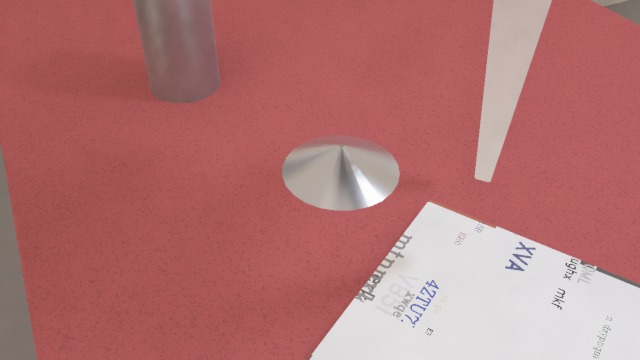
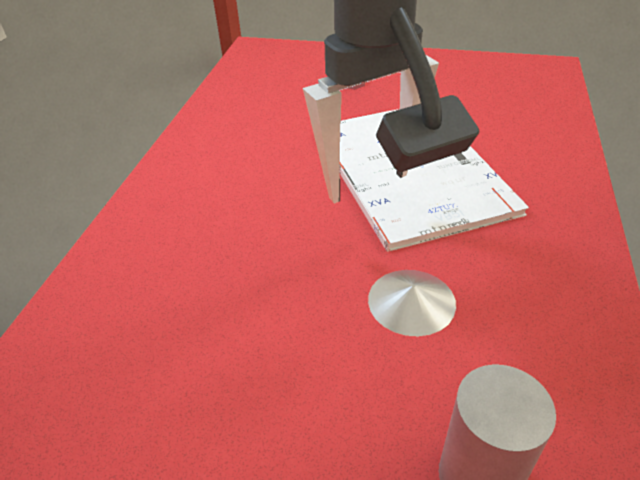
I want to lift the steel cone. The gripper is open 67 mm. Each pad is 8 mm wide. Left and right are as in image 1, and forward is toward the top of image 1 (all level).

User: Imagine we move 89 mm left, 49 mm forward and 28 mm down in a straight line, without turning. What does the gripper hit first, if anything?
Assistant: Nothing
